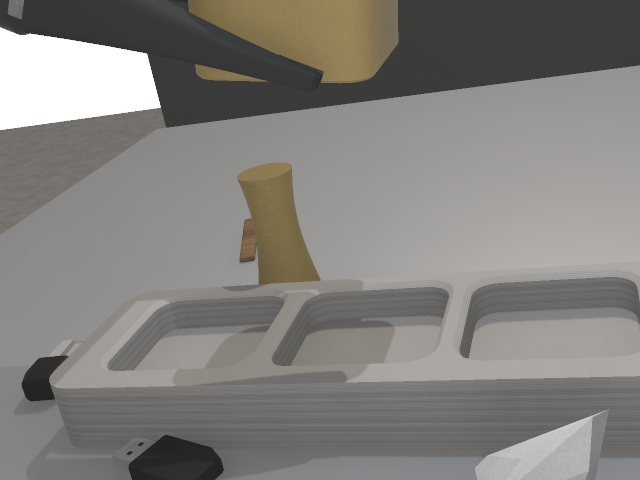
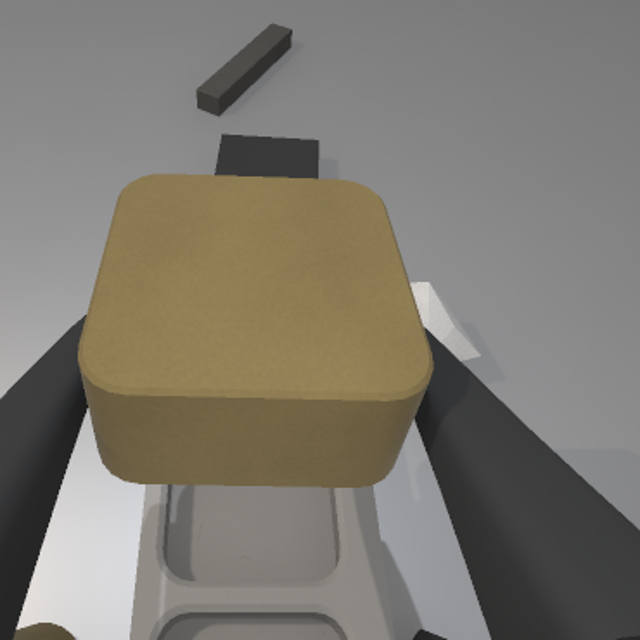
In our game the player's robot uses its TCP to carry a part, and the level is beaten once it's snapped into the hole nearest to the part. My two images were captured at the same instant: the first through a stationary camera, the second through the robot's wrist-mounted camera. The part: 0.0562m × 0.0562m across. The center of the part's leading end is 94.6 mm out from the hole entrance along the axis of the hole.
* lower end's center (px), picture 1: (301, 58)
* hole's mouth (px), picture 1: (362, 320)
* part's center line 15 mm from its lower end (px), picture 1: (299, 11)
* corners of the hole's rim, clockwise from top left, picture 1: (308, 289), (451, 280), (429, 358), (263, 363)
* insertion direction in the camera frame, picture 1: [0.19, 0.92, 0.35]
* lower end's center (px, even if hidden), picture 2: (247, 358)
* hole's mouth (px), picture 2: (251, 483)
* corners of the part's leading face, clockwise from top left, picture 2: (136, 266), (354, 273), (399, 486), (95, 480)
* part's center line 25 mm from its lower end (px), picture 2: (253, 276)
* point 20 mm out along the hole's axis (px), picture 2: (251, 462)
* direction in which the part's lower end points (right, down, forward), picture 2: [-0.04, 0.77, 0.64]
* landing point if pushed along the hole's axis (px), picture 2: (245, 496)
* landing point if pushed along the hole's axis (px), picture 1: (352, 318)
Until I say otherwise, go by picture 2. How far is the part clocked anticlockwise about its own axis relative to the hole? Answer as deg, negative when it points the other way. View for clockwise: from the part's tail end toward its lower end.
0
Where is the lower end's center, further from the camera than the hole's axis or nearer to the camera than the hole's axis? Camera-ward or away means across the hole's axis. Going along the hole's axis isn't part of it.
nearer
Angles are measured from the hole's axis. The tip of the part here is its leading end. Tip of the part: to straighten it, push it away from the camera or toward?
Away
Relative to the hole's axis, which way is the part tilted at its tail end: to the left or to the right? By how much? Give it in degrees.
right, 2°
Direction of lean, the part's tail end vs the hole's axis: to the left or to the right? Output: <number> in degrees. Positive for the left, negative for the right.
-2
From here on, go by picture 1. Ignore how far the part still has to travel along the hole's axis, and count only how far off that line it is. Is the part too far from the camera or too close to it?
Too far from the camera, by 3.2 mm.
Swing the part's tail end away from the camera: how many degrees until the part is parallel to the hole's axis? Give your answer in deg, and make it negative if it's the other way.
5
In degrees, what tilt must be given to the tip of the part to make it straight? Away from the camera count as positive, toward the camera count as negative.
-5°
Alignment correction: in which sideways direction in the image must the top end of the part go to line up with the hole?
Left
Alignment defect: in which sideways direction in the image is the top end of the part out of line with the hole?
Right
